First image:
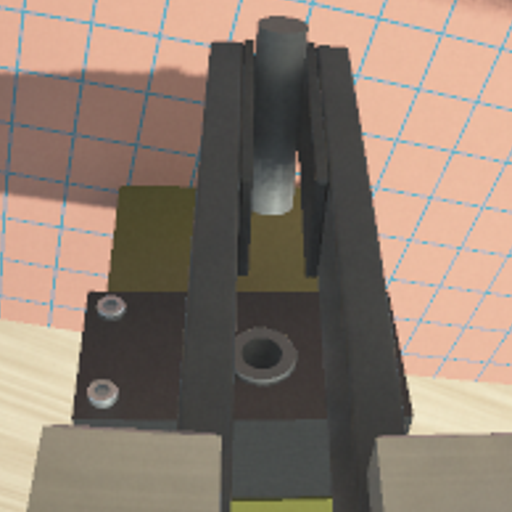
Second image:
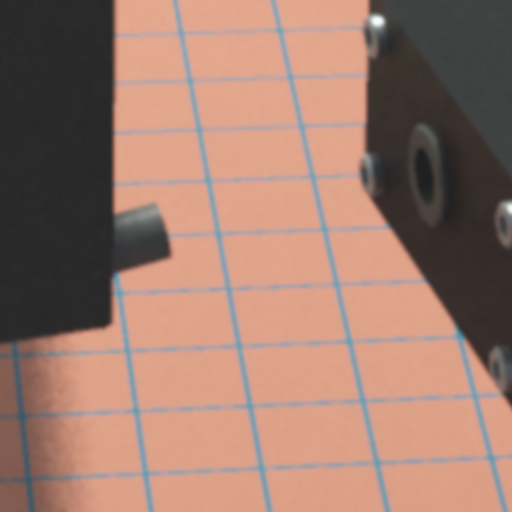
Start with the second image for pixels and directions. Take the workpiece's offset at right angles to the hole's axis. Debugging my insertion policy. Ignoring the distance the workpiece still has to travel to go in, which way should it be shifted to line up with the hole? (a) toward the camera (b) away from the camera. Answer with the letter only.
a
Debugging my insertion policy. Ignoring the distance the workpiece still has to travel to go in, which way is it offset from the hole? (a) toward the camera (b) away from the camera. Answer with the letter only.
b
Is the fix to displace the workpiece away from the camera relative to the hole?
No
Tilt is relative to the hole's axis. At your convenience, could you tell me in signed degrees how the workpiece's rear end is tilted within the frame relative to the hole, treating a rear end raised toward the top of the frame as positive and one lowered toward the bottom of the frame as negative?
-7°
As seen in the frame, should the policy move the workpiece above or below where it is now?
Above
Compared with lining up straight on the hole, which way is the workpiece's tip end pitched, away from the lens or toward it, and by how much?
Toward the lens, 6°
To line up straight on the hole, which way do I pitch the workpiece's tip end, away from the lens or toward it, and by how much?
Away from the lens, 6°
